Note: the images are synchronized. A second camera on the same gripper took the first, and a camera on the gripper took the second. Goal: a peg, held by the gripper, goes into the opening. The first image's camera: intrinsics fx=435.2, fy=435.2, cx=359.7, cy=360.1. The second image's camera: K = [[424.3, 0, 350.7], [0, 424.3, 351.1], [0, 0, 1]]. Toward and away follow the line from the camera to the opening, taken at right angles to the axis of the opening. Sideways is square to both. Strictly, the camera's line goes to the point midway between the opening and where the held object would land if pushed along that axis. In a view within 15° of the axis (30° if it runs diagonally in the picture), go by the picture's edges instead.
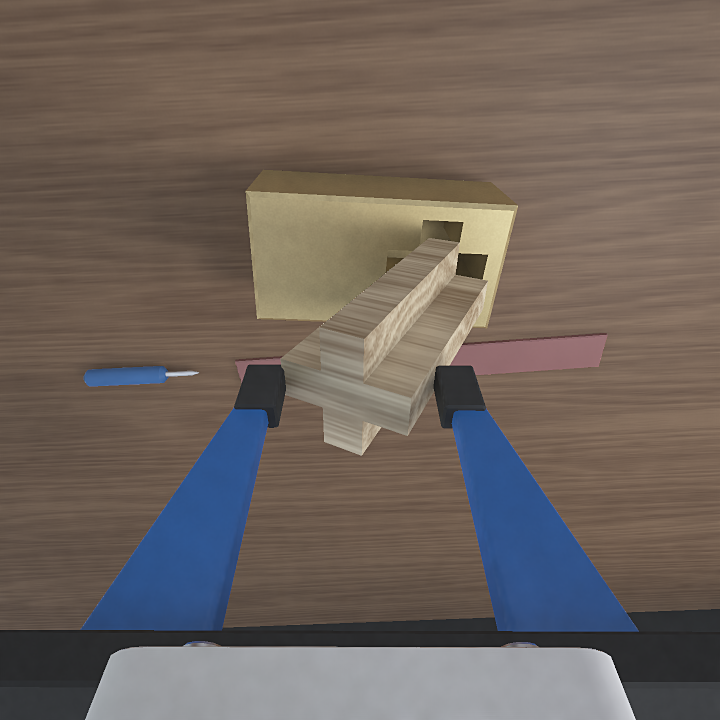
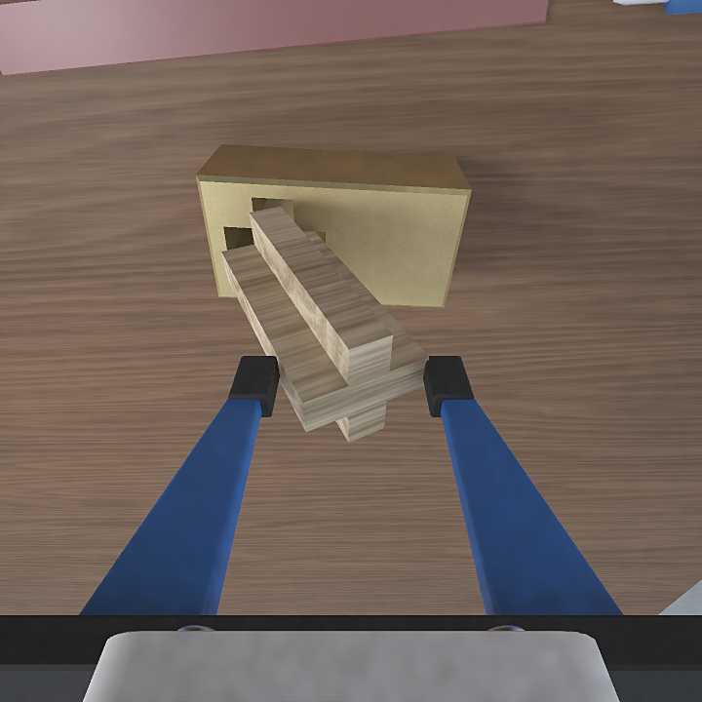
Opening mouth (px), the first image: [435, 270]
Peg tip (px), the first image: [438, 286]
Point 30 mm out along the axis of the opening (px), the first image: [450, 308]
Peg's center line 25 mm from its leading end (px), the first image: [414, 314]
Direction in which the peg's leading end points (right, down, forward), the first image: [0.45, -0.48, 0.76]
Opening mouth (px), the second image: [275, 247]
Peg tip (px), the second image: [271, 254]
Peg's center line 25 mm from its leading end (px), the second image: [297, 291]
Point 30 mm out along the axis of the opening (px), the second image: [261, 292]
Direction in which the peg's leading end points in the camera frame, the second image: [-0.45, -0.61, 0.65]
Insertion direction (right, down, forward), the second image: [0.02, -0.66, 0.75]
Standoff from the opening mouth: 9.3 mm
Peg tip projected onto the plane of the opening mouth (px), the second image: [275, 242]
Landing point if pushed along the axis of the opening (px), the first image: [434, 275]

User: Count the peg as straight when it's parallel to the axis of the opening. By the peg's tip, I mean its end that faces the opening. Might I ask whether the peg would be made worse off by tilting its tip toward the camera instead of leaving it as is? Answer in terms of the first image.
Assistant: No

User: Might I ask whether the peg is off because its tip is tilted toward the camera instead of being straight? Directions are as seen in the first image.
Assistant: No

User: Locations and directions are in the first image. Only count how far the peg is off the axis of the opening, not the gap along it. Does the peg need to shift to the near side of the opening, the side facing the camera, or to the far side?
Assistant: near

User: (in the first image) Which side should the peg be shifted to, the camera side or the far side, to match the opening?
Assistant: The camera side, 1.8 mm.

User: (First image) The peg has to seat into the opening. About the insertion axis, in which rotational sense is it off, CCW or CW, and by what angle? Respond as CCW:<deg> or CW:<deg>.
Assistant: CCW:2.8

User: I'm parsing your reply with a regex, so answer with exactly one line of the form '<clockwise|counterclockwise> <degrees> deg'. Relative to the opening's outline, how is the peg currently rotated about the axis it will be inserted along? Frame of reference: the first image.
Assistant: counterclockwise 2.8 deg

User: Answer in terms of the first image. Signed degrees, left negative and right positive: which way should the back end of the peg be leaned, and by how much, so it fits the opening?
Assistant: +23.7°

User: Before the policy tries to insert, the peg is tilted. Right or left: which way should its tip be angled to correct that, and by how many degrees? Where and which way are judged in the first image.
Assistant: Left, 23.7 degrees
